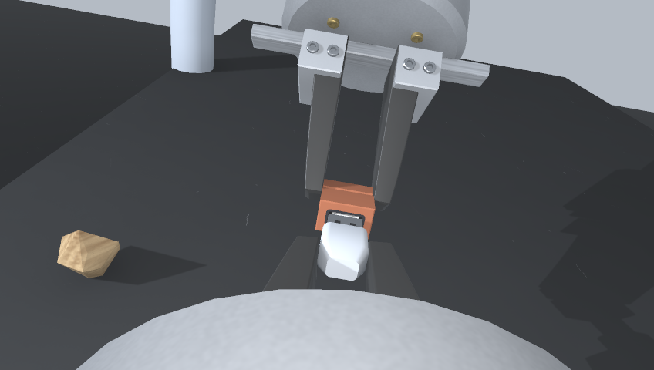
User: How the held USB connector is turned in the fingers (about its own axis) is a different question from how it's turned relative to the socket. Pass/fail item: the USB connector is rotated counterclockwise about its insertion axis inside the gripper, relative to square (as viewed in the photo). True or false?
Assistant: False
